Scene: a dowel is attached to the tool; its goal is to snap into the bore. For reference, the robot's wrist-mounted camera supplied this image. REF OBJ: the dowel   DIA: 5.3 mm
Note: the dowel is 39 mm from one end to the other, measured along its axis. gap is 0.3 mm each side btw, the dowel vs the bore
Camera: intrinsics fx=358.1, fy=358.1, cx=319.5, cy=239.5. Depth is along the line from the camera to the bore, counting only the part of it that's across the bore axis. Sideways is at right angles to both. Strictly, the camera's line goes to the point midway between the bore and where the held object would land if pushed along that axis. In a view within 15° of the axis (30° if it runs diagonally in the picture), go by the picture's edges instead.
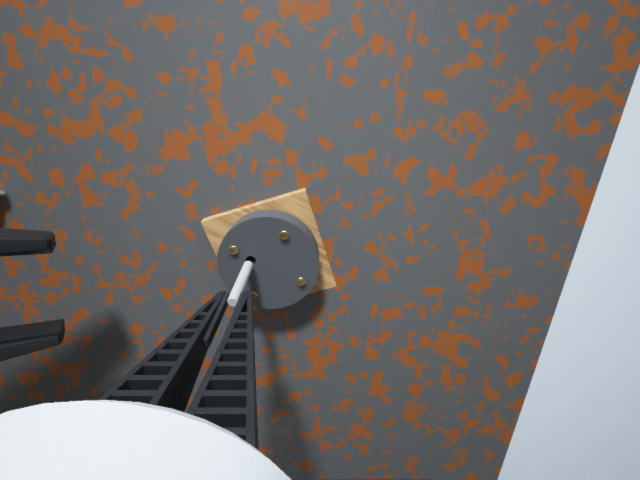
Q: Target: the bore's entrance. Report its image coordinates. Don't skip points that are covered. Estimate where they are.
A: (250, 260)

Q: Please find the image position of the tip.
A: (248, 264)

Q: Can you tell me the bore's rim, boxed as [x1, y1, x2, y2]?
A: [245, 255, 255, 265]

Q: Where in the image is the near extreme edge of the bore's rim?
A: (252, 256)

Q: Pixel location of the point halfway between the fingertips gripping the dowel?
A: (235, 295)

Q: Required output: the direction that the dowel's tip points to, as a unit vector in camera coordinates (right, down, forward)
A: [0.00, -0.37, 0.93]

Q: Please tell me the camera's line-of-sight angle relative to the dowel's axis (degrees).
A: 28

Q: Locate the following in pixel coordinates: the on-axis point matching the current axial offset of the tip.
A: (249, 262)

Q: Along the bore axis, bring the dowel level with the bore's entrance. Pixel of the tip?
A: (249, 263)

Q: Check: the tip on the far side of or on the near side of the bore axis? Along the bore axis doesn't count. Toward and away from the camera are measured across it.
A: Far side

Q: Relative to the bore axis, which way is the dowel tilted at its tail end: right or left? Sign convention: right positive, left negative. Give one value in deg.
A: 0

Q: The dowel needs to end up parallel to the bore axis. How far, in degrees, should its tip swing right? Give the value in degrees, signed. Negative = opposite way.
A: 0
